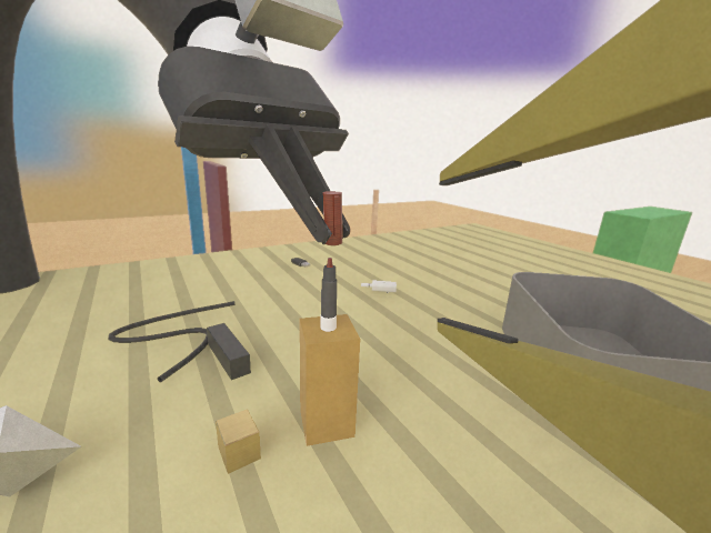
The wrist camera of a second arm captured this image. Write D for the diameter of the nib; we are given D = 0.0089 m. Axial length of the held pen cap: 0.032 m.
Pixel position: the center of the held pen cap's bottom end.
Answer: [333, 243]
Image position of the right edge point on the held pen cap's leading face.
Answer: [342, 243]
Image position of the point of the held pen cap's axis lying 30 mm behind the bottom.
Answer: [332, 196]
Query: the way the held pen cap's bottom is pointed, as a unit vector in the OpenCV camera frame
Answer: [0.00, 0.94, 0.35]
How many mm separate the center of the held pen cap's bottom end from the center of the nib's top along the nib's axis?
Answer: 11.0 mm
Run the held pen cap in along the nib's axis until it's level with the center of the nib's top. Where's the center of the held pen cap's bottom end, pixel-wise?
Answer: [333, 259]
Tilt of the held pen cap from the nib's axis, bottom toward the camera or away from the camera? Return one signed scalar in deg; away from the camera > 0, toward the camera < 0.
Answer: 1.8
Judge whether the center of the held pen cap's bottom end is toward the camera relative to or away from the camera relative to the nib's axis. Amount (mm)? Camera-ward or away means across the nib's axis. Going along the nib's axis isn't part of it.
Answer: Hard to tell from this view: probably between 9.0 mm toward and 1.0 mm away. I'd look again from closer, or from another side.
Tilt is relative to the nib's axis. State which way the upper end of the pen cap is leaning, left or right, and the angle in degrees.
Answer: Left, 2.3 degrees
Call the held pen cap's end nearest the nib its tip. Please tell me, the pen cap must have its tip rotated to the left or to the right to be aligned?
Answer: To the left.
